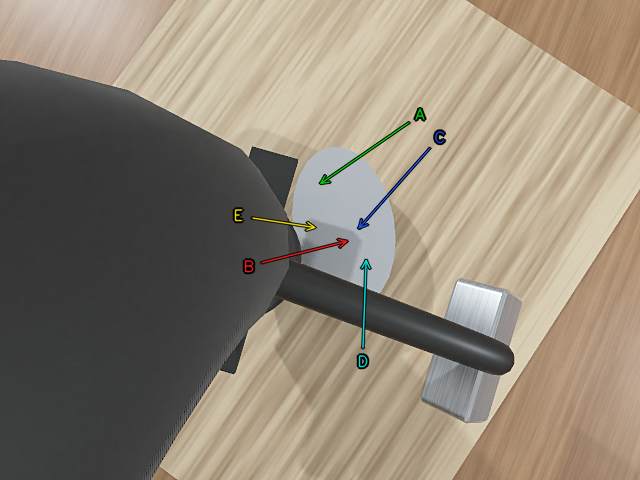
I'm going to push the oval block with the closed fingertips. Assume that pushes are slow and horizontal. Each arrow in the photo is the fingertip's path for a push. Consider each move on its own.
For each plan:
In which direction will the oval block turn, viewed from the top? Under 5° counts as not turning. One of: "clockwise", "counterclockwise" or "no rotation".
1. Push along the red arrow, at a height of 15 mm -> counterclockwise
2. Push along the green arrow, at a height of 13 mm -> counterclockwise
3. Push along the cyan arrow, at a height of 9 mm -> counterclockwise
